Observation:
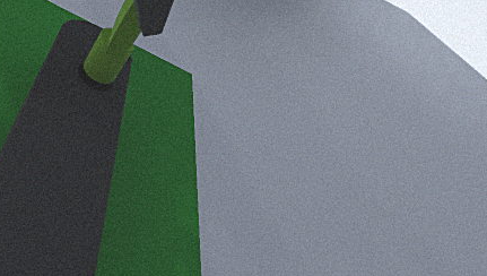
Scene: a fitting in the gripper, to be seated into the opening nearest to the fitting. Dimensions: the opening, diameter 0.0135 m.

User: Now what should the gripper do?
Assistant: It's lined up and straight, so guide it straight in.
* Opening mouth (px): (95,76)
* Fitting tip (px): (98,71)
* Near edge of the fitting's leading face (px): (94,80)
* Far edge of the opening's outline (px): (101,67)
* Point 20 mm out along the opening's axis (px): (122,32)
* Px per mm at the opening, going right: 2.9
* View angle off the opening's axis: 54°
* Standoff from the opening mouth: 2 mm
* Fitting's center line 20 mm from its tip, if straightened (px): (126,26)
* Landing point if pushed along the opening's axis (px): (96,76)
